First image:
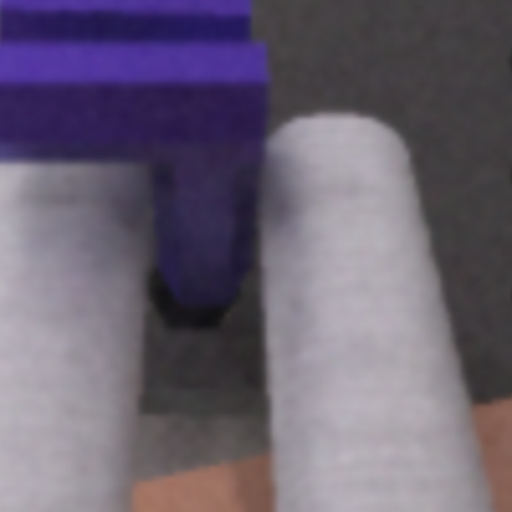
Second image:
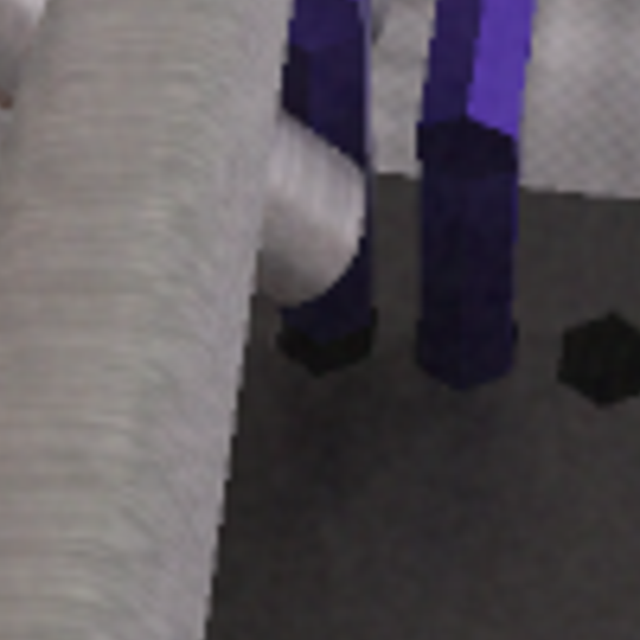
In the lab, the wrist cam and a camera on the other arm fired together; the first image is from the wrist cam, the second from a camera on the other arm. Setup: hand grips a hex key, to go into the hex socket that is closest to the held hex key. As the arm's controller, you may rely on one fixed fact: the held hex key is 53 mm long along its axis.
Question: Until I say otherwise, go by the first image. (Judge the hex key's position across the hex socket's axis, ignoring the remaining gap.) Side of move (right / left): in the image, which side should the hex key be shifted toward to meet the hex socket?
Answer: Left
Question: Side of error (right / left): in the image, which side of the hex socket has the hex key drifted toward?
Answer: Right
